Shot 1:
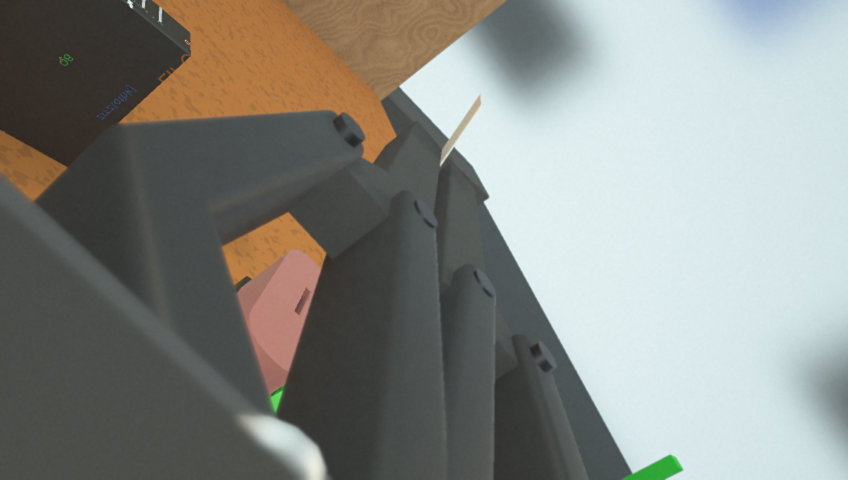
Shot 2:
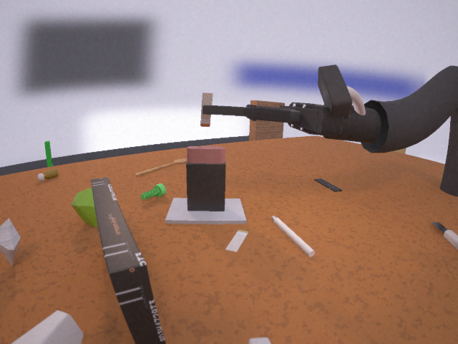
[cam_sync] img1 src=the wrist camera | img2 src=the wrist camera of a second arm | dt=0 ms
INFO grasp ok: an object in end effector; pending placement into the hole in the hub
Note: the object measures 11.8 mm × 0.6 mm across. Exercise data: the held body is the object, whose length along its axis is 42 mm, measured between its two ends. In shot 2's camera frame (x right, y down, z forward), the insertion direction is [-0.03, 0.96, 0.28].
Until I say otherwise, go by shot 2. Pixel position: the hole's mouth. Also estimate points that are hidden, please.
(203, 147)
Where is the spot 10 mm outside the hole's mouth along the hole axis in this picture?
(203, 139)
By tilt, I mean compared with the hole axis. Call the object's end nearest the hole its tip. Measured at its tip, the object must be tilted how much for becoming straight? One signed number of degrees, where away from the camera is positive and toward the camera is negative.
-19°
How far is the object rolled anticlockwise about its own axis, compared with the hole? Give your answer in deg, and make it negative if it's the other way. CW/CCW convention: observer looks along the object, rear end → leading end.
0
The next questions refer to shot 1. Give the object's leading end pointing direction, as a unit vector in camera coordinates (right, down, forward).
[-0.54, 0.75, 0.38]
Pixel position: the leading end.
(379, 248)
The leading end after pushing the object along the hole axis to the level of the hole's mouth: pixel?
(301, 303)
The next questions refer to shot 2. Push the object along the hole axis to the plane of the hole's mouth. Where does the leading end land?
(204, 147)
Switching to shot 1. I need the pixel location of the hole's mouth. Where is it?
(303, 300)
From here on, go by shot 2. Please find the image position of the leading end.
(205, 126)
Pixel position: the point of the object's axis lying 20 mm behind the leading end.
(206, 111)
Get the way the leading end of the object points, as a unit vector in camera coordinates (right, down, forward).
[-0.11, 0.81, 0.57]
